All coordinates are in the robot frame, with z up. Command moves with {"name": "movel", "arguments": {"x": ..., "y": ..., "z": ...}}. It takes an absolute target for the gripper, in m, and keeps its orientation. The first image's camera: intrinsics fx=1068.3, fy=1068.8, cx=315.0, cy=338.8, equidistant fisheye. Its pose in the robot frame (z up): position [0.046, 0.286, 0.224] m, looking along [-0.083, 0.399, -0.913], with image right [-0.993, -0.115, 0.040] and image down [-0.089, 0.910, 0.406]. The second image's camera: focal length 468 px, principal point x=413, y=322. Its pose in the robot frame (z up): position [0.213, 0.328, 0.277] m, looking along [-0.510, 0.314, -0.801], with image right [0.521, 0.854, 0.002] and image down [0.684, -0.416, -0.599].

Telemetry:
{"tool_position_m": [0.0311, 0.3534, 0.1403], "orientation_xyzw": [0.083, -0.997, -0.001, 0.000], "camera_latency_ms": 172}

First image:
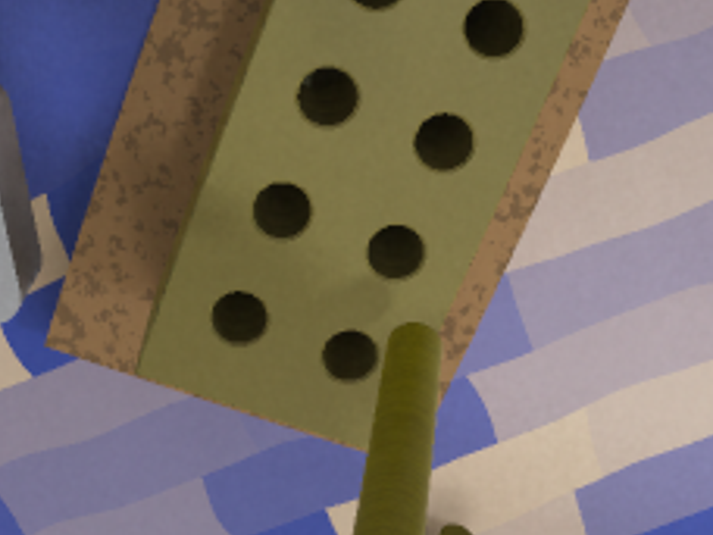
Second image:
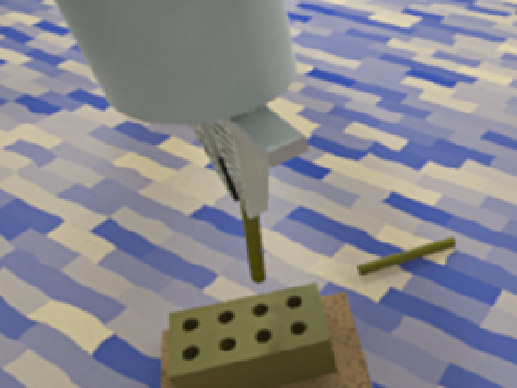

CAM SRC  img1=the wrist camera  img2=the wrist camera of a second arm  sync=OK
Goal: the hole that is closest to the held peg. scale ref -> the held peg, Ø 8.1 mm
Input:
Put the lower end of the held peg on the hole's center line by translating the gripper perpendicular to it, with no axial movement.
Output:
{"name": "movel", "arguments": {"x": 0.0321, "y": 0.3476, "z": 0.1403}}
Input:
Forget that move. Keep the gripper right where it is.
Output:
{"name": "movel", "arguments": {"x": 0.0311, "y": 0.3534, "z": 0.1403}}
